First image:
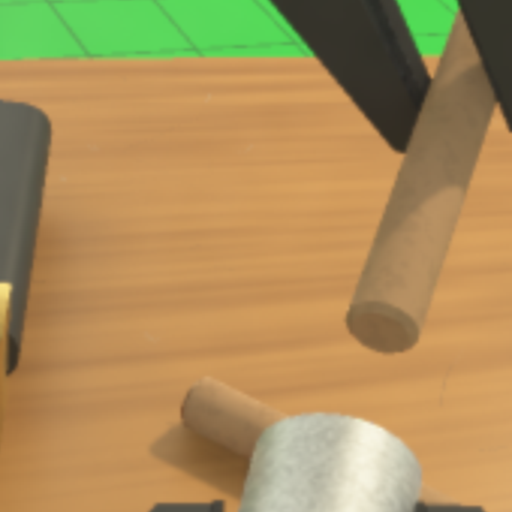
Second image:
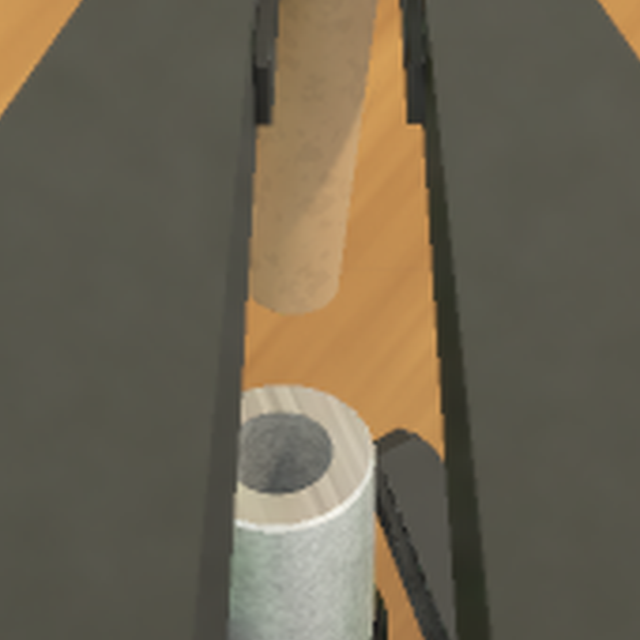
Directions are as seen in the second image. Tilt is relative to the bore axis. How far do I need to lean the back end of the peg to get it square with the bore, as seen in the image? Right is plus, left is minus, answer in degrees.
-6.5°
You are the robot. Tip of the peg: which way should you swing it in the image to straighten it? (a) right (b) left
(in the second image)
a
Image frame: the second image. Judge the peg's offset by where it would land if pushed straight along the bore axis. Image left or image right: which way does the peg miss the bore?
Image right
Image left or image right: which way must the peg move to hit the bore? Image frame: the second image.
Image left
